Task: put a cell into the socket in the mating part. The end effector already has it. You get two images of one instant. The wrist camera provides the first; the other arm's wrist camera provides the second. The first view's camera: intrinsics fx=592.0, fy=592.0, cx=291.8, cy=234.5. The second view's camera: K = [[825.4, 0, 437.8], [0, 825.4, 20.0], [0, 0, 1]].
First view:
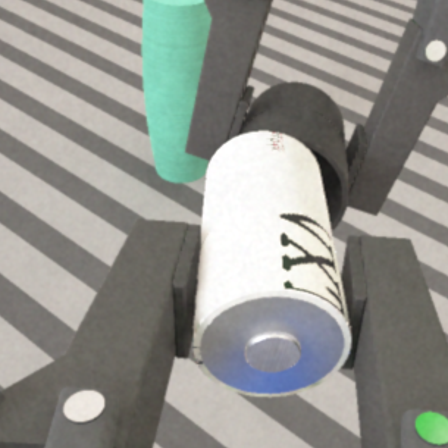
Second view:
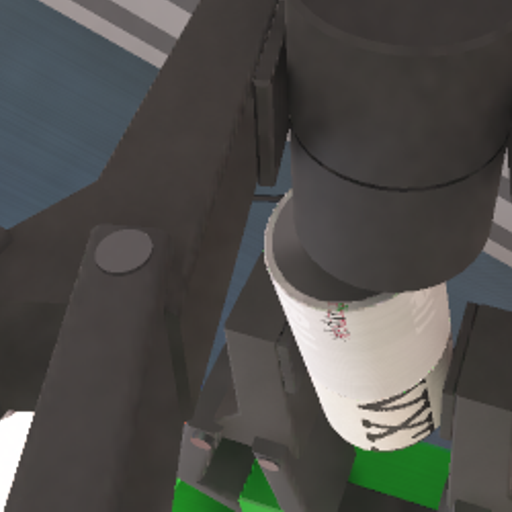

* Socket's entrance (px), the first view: (285, 195)
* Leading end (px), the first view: (263, 181)
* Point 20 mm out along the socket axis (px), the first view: (279, 239)
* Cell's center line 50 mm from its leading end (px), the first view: (272, 349)
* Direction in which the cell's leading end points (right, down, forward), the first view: [-0.07, -0.61, 0.79]
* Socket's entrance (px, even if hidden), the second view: (393, 207)
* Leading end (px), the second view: (350, 229)
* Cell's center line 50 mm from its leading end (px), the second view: (388, 379)
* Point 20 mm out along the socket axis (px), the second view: (387, 286)
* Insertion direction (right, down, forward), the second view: [0.08, -0.79, -0.61]
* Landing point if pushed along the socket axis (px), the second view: (350, 220)
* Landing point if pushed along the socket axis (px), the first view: (264, 177)

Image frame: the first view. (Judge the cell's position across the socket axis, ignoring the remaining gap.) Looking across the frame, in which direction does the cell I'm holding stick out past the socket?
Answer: To the left.

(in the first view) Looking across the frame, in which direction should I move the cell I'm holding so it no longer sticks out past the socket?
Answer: To the right.

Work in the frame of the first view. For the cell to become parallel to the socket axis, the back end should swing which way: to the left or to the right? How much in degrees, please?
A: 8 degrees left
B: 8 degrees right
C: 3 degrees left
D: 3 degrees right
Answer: A

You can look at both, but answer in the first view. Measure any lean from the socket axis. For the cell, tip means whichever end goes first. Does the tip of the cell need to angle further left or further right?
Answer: Further right

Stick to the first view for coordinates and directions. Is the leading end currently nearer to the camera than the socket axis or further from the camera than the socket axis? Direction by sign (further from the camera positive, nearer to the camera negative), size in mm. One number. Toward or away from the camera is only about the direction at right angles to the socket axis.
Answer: -3.8

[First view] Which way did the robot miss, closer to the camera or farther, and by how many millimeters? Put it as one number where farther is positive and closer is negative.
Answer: -3.8 mm

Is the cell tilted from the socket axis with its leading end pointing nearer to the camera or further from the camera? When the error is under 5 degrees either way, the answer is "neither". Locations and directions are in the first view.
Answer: Nearer
